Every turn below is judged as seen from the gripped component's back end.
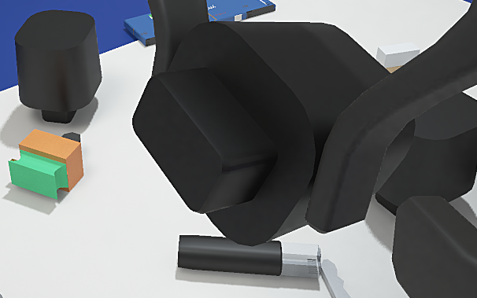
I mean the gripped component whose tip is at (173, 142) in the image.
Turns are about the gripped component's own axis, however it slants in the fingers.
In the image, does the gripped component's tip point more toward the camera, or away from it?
toward

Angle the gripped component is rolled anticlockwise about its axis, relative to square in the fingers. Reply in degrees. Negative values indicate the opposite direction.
18.6
